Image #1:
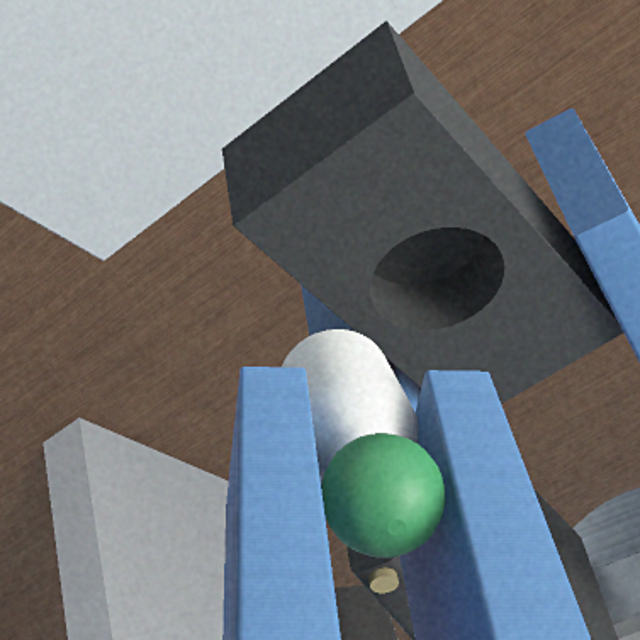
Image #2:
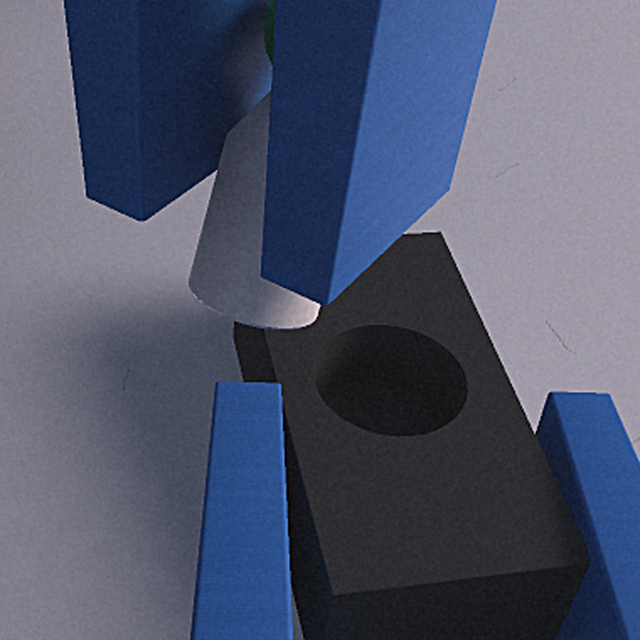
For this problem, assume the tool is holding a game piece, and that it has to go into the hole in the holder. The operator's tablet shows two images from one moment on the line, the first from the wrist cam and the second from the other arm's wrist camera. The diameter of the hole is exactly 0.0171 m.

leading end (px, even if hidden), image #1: (333, 379)
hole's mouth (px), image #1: (437, 280)
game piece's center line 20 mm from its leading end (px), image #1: (366, 456)
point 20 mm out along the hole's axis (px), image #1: (476, 396)
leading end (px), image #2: (252, 301)
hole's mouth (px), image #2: (390, 378)
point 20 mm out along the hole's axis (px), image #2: (421, 234)
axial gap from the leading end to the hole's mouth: 9 mm
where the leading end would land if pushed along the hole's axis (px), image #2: (246, 363)
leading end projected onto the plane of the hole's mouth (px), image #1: (322, 328)
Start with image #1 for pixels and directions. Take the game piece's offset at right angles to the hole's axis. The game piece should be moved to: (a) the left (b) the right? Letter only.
b
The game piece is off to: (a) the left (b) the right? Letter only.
a
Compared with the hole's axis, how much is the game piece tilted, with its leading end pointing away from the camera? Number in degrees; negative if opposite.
21
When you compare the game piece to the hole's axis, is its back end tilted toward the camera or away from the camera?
toward
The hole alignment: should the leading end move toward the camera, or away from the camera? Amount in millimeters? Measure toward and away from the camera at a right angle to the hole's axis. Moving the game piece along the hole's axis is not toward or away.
toward, 3 mm
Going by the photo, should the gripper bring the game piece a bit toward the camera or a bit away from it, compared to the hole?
A bit toward the camera, 3 mm.
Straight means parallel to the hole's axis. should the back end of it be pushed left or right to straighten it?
left
